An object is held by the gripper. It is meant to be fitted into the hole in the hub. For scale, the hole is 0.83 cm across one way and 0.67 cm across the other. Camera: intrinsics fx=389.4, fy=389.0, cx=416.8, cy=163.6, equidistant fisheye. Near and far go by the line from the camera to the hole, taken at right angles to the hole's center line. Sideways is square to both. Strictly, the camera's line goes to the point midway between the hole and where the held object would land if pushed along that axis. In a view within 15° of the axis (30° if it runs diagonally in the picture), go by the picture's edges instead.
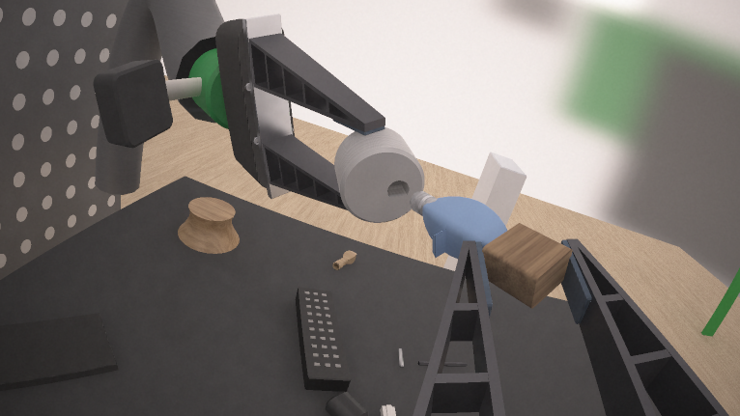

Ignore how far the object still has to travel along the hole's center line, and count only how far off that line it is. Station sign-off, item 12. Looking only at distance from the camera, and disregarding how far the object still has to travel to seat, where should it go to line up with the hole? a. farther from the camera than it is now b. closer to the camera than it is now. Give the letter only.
a

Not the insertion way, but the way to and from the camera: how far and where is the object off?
2 mm too close to the camera

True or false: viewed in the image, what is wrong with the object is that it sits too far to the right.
True

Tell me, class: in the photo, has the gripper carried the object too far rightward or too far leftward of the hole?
It has carried it too far rightward.

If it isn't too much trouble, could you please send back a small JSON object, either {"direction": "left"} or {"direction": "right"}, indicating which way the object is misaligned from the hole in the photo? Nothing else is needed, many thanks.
{"direction": "right"}

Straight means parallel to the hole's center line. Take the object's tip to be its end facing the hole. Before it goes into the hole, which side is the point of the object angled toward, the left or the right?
It's angled toward the left.

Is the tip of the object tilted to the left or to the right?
The tip is tilted to the left.
